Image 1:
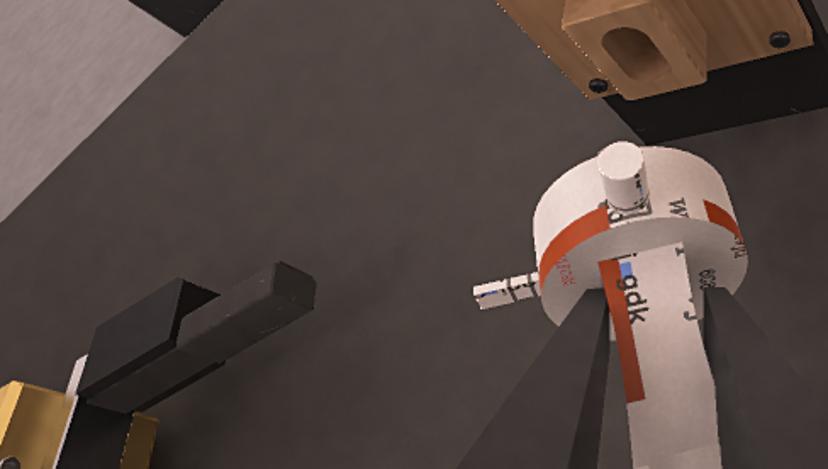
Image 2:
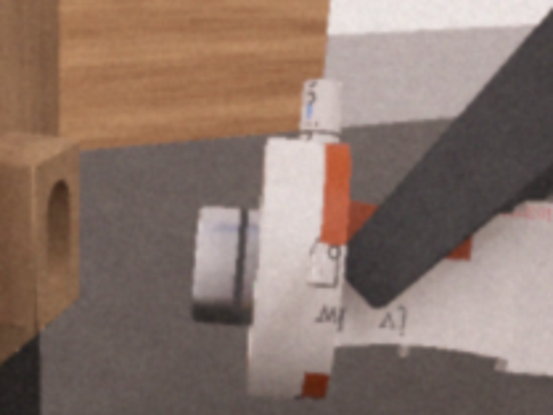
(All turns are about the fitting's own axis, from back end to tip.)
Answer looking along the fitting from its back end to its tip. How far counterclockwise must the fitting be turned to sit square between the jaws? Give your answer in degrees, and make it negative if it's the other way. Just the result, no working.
-5
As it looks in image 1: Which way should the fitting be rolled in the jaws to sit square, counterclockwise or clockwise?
Clockwise
